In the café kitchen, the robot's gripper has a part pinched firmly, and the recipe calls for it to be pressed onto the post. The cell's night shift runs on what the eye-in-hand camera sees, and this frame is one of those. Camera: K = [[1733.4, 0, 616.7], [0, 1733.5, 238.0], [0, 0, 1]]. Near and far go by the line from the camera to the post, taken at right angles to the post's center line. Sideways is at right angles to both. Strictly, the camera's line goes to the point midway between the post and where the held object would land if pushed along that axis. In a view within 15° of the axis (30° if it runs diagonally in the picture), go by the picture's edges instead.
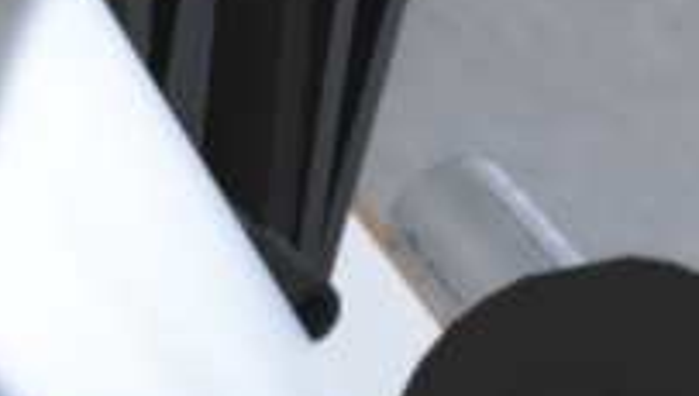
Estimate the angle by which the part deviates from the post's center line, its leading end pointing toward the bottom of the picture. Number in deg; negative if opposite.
-11
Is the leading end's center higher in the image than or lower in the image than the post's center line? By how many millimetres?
9.6 mm higher
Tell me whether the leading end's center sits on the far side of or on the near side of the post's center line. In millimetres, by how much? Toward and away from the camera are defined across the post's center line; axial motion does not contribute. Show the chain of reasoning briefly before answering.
Leading end at (447, 212), post at (311, 315)
Gap along the axis ≈ 0.9 mm
Pushed straight on, it lands at (438, 207)
Its miss has a component of 38.6 px to the far side
Scale that way ≈ 12.31 px/mm
Offset = 38.6 / 12.31 = 3.1 mm
Answer: 3.1 mm to the far side
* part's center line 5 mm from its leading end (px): (484, 256)
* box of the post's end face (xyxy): [280, 283, 341, 346]
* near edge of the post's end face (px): (289, 300)
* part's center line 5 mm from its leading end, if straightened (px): (497, 246)
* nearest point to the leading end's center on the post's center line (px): (319, 321)
